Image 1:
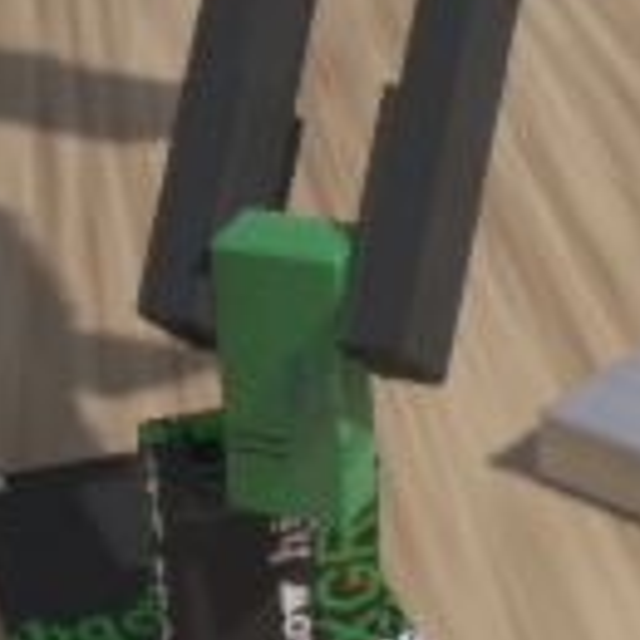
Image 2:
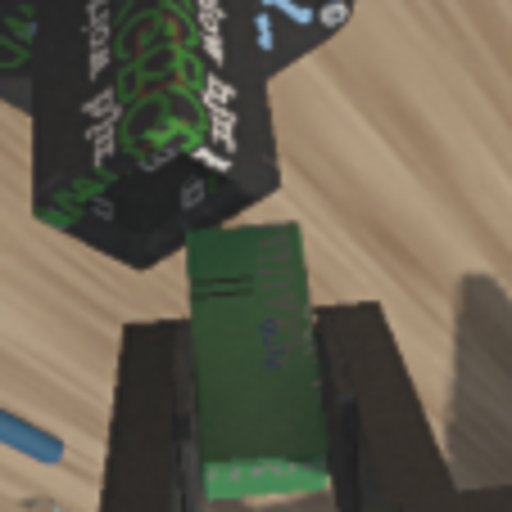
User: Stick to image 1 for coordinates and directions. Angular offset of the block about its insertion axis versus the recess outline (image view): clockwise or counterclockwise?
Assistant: clockwise
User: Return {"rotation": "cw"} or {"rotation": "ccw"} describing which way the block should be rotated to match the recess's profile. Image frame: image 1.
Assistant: {"rotation": "ccw"}
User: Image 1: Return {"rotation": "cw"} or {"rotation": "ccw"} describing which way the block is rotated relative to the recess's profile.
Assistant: {"rotation": "cw"}
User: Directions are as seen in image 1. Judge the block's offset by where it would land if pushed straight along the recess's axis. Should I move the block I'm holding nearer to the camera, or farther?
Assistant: I should move it farther.
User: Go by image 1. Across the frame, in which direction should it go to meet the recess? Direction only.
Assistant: left
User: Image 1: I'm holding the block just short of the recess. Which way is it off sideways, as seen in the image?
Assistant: Right.
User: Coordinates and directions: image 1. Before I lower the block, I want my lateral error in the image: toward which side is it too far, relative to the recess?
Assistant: The right.
